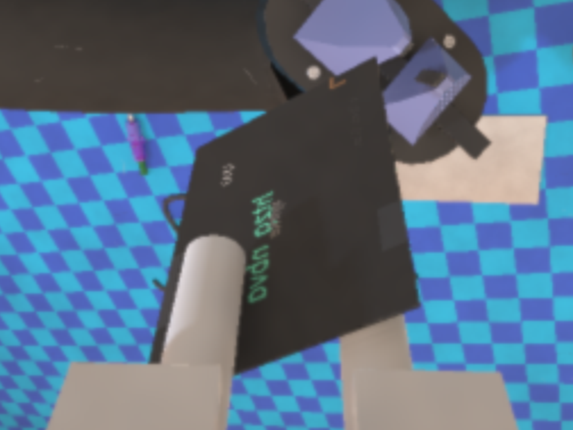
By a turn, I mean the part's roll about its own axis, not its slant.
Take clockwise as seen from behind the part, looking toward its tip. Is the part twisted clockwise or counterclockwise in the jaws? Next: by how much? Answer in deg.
32° counterclockwise

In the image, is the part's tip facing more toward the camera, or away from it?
Away
